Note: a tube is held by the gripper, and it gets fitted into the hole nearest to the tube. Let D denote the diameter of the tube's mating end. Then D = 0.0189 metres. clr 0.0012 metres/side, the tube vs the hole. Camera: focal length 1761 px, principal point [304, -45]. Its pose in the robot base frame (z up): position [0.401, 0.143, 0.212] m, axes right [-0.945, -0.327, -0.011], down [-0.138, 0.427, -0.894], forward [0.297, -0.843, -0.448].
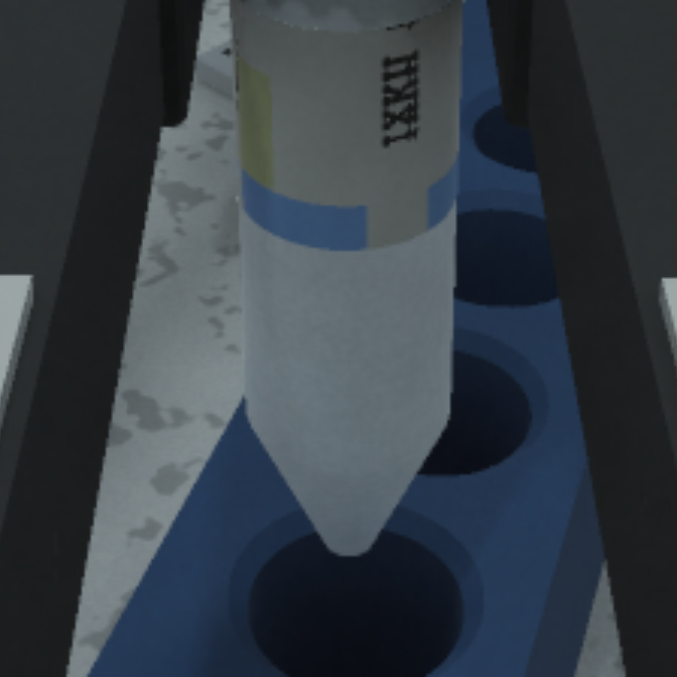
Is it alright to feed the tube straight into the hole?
Yes. It's lined up and straight, so slide it straight in.

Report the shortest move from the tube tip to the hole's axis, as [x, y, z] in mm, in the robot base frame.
[-0.8, 0.4, 0.0]

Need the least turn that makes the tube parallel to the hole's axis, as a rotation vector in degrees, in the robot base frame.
[0, 0, 0]

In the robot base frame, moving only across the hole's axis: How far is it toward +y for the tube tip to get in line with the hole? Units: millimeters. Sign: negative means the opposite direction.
0.4
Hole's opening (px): [355, 592]
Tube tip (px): [348, 538]
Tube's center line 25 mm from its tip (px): [347, 331]
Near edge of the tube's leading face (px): [348, 556]
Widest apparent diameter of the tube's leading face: 49 px
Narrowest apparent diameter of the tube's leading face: 36 px
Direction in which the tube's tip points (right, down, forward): [0.01, 0.89, 0.45]
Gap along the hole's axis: 6.5 mm
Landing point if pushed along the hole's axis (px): [348, 587]
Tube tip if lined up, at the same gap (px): [355, 542]
